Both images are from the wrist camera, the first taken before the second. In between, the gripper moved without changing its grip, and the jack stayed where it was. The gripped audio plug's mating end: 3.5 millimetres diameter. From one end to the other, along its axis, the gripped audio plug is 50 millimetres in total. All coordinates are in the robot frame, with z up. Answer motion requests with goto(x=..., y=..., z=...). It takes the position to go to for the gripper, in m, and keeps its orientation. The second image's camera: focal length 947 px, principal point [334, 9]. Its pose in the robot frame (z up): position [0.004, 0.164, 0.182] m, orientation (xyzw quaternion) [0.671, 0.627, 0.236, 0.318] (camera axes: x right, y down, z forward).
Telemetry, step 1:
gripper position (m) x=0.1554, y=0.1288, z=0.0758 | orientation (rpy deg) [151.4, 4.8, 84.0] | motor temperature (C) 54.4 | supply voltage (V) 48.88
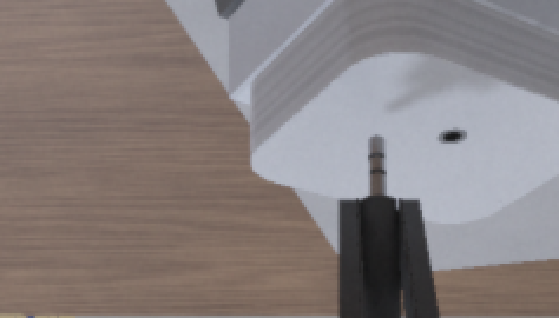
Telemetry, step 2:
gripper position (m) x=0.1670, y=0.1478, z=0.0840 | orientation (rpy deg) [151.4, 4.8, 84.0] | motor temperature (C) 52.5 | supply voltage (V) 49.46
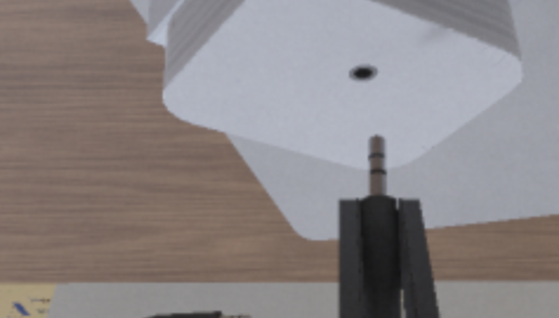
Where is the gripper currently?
x=0.1670, y=0.1478, z=0.0840
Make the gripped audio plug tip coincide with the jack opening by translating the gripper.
goto(x=0.1665, y=0.1441, z=0.0673)
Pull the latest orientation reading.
[151.4, 4.8, 84.0]
